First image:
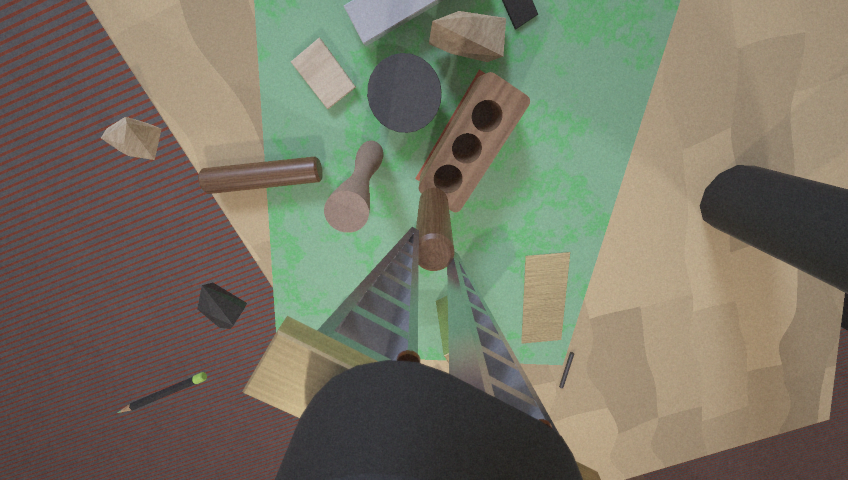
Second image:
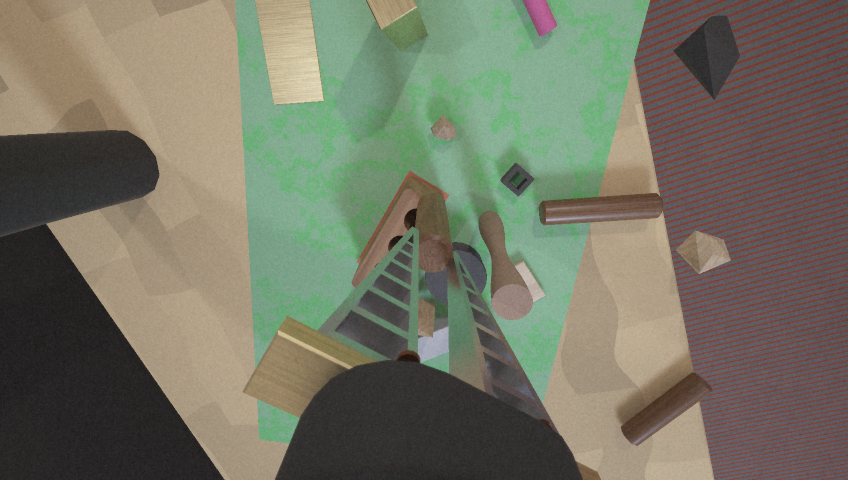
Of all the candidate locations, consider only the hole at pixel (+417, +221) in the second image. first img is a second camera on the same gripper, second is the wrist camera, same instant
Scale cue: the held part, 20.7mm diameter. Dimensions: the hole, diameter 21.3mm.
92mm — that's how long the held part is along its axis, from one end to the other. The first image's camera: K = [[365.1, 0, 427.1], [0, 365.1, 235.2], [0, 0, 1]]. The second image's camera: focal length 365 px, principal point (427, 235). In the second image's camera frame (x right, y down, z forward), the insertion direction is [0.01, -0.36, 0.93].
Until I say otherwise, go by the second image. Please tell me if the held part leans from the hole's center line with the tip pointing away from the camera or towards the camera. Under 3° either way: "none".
none

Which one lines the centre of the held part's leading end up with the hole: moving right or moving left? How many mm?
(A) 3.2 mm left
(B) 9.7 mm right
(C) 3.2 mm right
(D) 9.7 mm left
D

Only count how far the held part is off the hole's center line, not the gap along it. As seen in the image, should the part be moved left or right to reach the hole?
Left

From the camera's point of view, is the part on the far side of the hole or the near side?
The near side

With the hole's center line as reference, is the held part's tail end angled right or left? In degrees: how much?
0°
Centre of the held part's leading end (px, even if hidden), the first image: (433, 200)
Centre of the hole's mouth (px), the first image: (448, 179)
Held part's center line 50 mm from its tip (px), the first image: (433, 224)
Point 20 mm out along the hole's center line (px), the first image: (449, 185)
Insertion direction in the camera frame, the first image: [0.01, -0.36, 0.93]
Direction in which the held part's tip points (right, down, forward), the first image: [0.01, -0.37, 0.93]
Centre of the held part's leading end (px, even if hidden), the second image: (431, 206)
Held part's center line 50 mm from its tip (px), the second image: (432, 228)
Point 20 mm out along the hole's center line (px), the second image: (416, 230)
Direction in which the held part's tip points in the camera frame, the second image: [0.00, -0.34, 0.94]
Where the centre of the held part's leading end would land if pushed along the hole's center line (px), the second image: (431, 203)
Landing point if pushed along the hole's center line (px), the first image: (433, 198)
